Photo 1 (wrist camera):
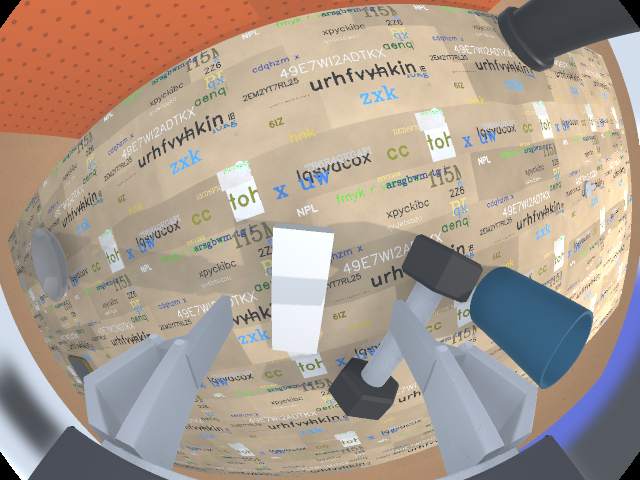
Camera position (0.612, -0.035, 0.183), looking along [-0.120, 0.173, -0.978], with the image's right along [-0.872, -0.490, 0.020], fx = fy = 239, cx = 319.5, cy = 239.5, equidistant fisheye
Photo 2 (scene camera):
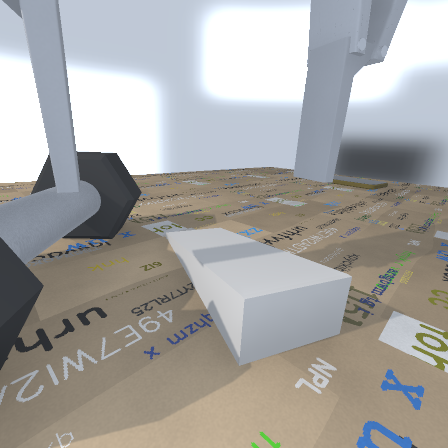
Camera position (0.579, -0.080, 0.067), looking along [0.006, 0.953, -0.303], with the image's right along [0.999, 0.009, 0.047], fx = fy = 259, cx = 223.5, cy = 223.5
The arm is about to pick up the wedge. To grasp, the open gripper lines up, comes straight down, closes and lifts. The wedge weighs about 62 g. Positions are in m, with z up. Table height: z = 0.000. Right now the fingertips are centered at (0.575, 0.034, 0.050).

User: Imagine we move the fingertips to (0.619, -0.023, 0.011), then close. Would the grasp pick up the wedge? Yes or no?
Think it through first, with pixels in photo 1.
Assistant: Open fingertips: (228, 198) and (371, 201)
Their height above the table: 0.011 m
Way in: clear.
Between the pads: nothing. They close 0.008 m to the side of it.
Answer: No

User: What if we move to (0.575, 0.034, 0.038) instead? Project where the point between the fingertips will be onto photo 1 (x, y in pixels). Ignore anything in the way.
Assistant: (312, 307)

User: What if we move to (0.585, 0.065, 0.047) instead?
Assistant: (279, 340)

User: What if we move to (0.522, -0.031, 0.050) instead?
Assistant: (432, 268)

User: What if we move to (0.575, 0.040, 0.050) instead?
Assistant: (307, 322)

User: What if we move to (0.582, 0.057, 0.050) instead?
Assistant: (287, 336)
